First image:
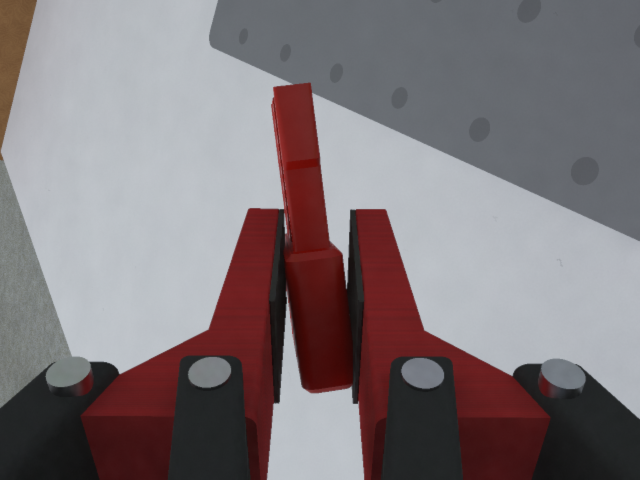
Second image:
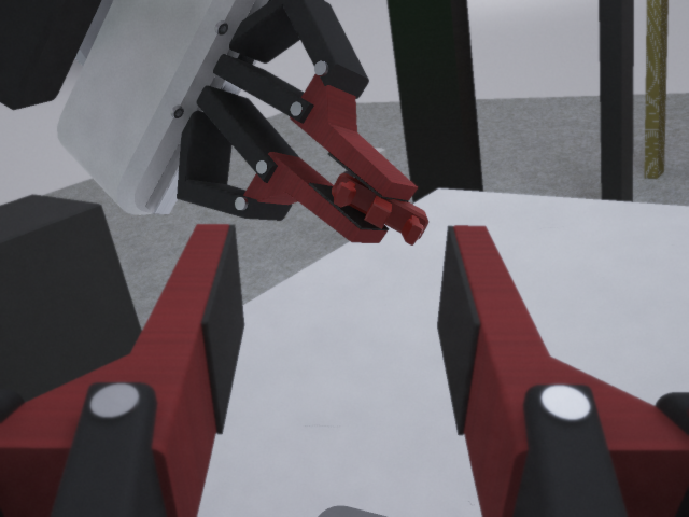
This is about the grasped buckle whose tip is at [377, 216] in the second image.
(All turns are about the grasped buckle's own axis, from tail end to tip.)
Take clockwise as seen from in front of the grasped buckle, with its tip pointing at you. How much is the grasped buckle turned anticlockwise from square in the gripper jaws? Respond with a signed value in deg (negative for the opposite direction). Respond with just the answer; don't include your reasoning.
5
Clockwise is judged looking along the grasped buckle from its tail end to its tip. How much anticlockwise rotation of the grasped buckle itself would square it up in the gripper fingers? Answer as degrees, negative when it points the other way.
5
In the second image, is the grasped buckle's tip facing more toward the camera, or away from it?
Toward
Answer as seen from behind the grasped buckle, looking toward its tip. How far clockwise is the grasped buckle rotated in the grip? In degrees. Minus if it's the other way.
5
